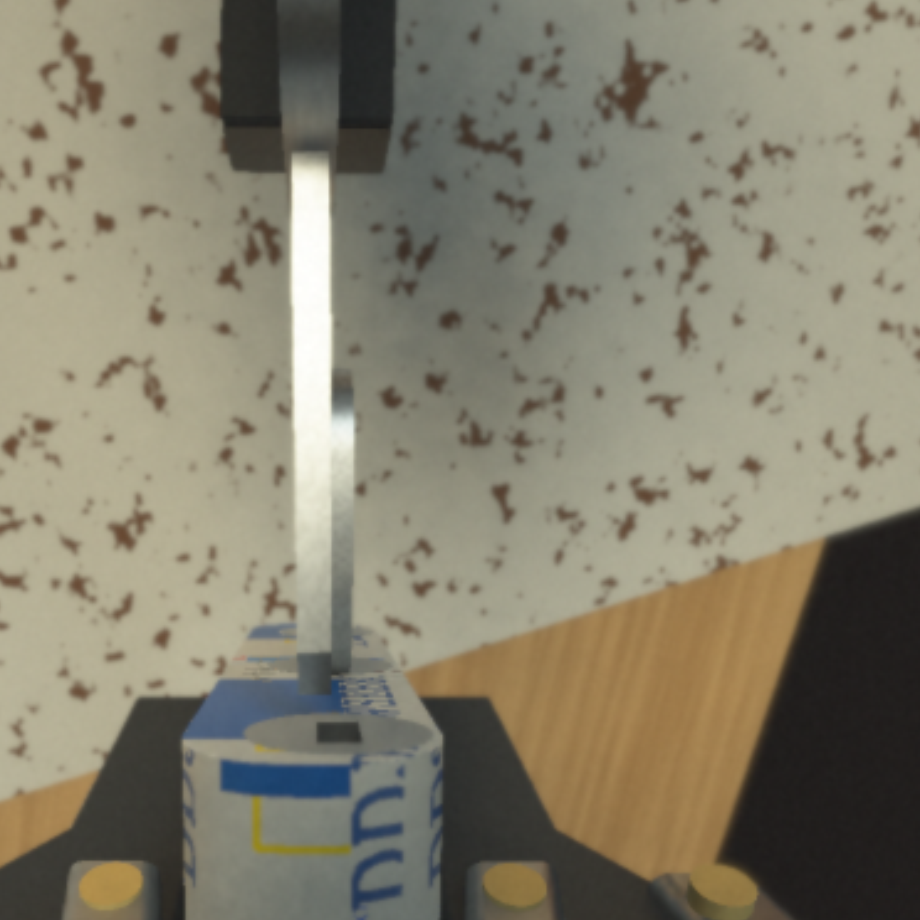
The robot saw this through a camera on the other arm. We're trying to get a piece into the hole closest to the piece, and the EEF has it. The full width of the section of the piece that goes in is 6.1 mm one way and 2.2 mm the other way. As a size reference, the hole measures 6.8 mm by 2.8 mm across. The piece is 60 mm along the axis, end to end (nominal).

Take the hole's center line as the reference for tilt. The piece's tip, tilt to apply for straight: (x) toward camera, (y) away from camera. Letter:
y

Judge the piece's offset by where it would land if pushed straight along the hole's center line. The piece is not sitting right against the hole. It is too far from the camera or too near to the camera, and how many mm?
Too far from the camera, by 3 mm.

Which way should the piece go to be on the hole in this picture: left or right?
right

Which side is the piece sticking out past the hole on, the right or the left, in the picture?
left

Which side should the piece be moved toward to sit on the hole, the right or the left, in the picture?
right
